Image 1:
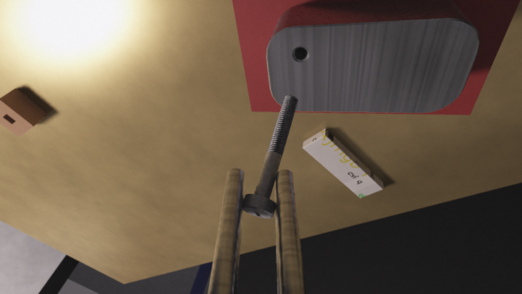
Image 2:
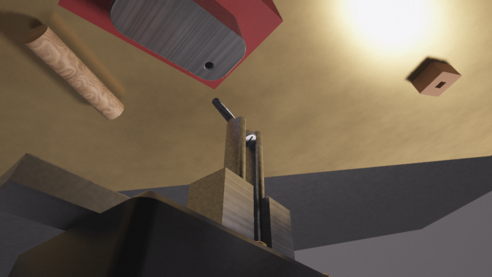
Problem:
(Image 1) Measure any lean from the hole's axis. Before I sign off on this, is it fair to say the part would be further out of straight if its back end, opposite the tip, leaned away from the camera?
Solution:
Yes

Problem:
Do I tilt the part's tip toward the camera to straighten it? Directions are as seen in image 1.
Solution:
No.

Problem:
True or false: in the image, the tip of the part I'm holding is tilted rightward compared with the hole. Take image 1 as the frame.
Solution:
True

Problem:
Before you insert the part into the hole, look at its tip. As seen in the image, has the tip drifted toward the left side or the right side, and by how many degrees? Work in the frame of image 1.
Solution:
The right side, 4 degrees

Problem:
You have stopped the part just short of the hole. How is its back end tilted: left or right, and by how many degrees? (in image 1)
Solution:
Left, 4°
